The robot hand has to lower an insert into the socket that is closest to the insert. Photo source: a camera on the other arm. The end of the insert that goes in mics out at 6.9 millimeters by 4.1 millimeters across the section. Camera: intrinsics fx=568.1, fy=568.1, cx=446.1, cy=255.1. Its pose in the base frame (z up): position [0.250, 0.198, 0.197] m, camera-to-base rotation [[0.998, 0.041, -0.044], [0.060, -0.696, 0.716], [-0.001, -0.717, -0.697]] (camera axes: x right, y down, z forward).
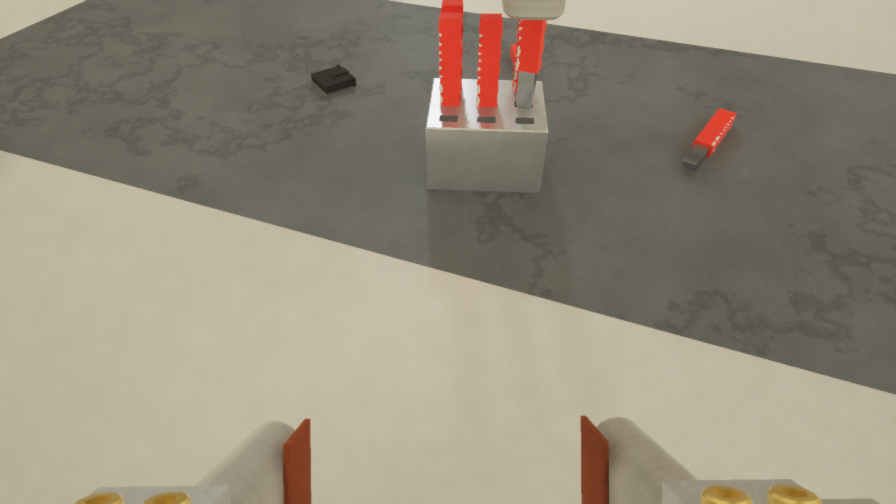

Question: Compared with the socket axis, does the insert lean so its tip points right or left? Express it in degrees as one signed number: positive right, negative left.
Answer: 0
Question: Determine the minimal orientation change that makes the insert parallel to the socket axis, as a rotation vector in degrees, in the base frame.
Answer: [0, 0, 0]
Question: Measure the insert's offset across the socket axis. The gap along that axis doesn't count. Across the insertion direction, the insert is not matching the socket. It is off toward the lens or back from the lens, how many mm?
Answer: Toward the lens, 2.3 mm.
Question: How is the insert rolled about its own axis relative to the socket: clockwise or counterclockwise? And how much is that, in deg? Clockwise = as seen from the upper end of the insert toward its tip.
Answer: Hard to tell from this view: somewhere between 32 degrees clockwise and 2 degrees clockwise. A closer look or another angle would help.
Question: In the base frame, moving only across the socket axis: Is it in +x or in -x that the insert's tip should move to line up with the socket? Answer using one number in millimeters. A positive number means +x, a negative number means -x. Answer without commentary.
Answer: -0.2
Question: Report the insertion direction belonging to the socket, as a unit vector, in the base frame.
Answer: [0.00, 0.00, -1.00]
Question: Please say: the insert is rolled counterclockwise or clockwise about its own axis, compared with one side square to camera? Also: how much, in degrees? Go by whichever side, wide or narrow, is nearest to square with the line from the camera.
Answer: Hard to tell from this view: somewhere between 35 degrees clockwise and 5 degrees clockwise. A closer look or another angle would help.
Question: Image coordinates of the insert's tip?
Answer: (524, 106)
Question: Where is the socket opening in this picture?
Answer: (523, 104)
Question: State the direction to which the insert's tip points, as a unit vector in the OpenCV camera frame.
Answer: [0.00, 0.72, 0.70]
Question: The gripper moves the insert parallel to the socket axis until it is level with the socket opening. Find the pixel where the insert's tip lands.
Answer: (524, 106)
